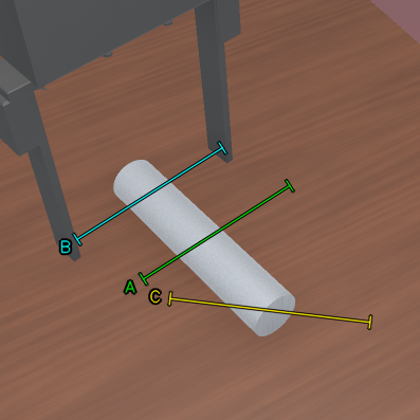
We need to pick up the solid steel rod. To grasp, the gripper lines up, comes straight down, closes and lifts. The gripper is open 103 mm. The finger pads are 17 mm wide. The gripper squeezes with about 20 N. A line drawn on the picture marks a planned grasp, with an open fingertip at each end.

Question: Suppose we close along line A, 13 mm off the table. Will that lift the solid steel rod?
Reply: Yes
